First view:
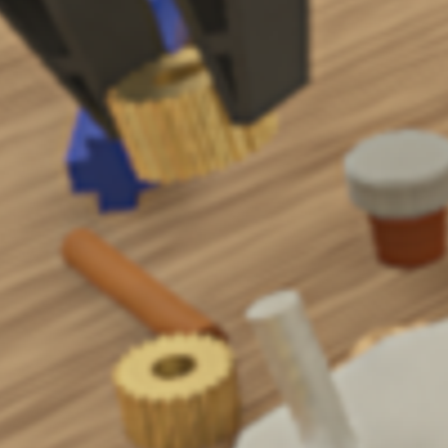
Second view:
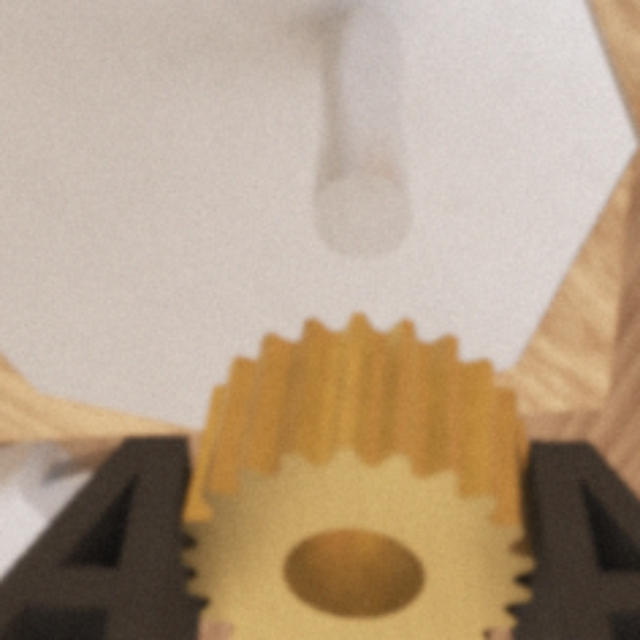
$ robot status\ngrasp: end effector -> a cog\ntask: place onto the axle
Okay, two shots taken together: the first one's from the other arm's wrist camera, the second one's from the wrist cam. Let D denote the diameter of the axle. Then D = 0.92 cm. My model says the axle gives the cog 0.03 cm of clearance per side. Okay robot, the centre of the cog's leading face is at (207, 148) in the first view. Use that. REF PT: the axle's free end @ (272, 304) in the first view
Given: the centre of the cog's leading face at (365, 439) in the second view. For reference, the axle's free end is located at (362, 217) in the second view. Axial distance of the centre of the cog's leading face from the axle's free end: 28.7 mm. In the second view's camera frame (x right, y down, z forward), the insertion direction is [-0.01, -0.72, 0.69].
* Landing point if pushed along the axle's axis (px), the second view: (364, 218)
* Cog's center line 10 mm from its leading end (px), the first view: (187, 91)
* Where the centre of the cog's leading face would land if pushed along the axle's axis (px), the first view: (272, 304)
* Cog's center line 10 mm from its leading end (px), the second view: (356, 541)
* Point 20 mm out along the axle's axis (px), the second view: (363, 361)
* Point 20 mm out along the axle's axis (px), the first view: (228, 197)
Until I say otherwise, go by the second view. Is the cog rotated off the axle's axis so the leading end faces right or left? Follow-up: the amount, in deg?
4° right
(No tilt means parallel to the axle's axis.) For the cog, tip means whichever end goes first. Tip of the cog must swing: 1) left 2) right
1
